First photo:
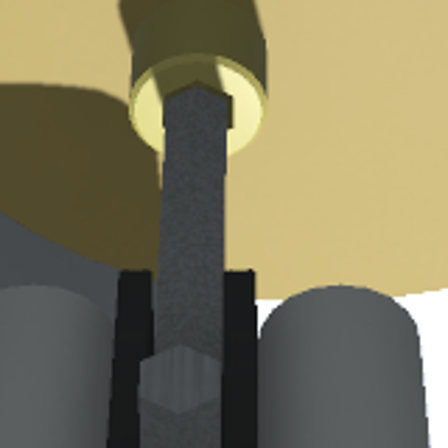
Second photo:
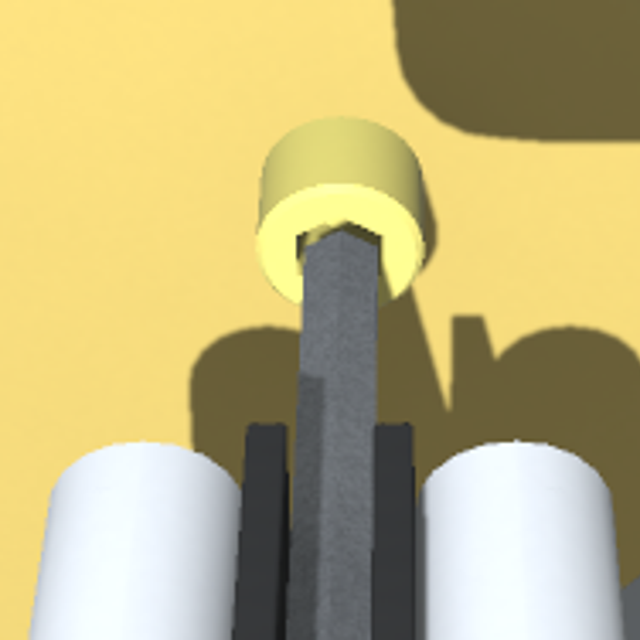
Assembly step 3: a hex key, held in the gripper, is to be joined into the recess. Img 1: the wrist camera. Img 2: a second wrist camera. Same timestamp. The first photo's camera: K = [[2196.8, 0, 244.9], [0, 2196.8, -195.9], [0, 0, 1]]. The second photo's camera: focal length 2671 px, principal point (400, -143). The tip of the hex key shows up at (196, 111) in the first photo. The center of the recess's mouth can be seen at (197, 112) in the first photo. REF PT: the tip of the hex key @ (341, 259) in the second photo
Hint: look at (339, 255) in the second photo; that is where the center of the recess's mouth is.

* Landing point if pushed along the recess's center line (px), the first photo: (196, 109)

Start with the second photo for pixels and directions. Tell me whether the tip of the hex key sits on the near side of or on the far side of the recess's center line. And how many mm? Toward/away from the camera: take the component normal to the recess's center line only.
Far side, 0.2 mm

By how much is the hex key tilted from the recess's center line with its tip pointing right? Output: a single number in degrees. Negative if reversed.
0

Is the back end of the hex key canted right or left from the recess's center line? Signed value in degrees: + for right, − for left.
0
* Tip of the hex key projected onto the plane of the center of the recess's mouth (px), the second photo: (341, 258)
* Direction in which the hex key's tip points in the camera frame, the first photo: [0.00, -0.52, 0.85]
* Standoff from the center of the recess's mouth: 0.2 mm
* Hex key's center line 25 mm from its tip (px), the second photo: (331, 601)

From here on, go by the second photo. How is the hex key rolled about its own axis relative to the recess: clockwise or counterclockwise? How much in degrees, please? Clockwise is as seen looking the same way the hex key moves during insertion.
0°

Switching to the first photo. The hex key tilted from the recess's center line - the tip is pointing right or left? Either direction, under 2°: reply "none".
none
